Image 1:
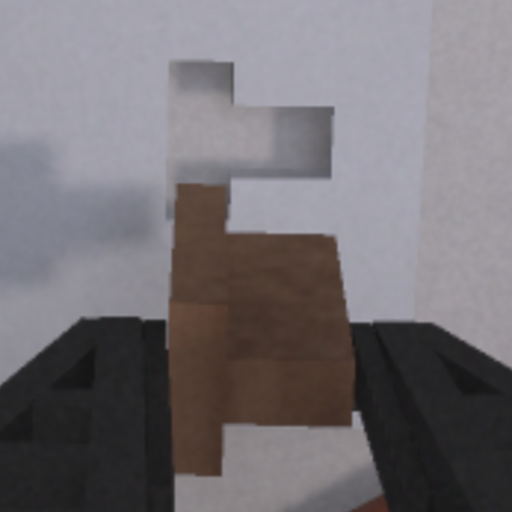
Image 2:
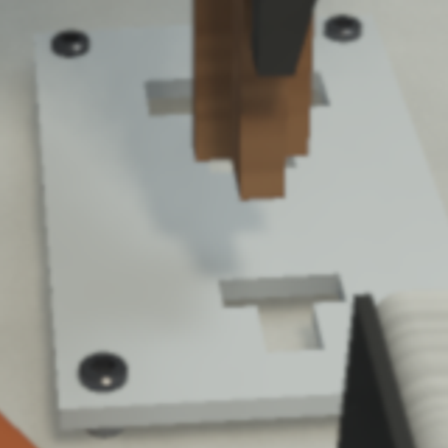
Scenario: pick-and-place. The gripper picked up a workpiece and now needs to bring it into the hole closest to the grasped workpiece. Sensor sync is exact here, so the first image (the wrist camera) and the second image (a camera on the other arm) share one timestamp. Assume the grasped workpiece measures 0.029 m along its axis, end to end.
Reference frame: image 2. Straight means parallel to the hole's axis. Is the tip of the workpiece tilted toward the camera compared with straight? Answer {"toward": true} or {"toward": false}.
{"toward": true}
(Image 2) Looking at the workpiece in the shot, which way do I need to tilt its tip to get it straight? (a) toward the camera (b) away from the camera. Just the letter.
b
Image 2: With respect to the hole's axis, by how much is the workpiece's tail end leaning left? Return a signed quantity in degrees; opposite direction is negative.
0
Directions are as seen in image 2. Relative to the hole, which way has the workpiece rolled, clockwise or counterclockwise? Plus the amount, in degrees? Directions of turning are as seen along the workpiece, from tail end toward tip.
0°
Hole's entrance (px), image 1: (249, 142)
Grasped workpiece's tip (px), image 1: (254, 261)
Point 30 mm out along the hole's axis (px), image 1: (267, 247)
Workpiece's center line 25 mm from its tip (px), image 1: (259, 373)
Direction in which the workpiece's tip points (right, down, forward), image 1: [0.04, -0.33, 0.94]
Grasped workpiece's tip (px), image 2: (255, 170)
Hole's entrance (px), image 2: (286, 312)
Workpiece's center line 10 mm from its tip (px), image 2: (256, 94)
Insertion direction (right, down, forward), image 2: [0.05, 0.79, 0.61]
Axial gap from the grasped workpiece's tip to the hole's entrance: 20.9 mm
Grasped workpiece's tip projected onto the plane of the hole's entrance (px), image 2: (250, 312)
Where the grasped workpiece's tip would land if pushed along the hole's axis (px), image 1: (243, 187)
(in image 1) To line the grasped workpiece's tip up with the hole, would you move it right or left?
Right
